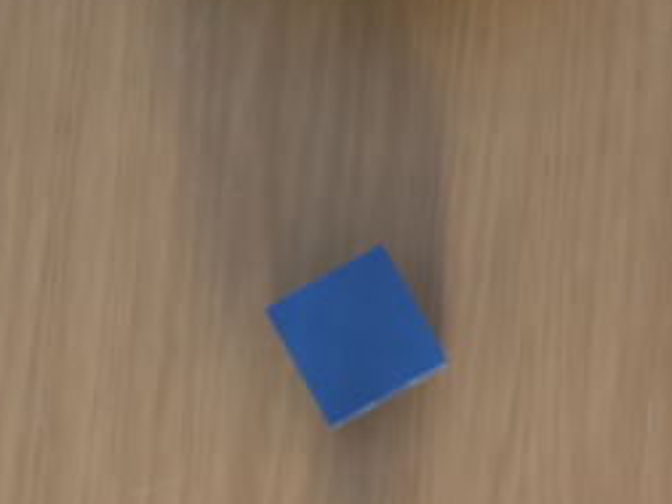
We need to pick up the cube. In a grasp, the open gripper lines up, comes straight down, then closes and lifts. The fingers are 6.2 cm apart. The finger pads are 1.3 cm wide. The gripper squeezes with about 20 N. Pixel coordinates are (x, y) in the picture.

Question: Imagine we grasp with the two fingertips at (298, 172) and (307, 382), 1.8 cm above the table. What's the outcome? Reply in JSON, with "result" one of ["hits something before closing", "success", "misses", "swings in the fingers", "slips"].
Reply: {"result": "hits something before closing"}
